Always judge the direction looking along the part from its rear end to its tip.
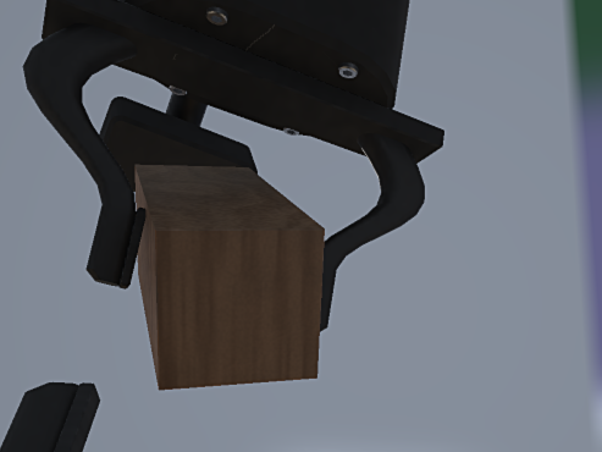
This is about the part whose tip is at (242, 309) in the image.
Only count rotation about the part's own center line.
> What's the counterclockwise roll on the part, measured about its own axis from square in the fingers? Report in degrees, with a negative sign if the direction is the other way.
-17
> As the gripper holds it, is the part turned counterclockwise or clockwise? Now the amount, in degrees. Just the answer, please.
clockwise, 17 deg
